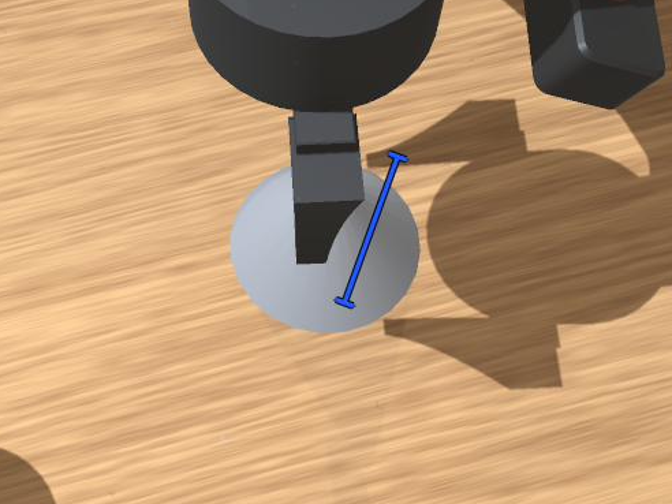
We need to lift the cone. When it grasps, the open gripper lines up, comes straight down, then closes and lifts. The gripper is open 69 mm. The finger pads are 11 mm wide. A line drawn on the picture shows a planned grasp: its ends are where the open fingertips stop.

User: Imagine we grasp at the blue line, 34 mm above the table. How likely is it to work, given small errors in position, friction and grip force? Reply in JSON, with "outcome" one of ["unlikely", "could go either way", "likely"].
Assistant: {"outcome": "unlikely"}
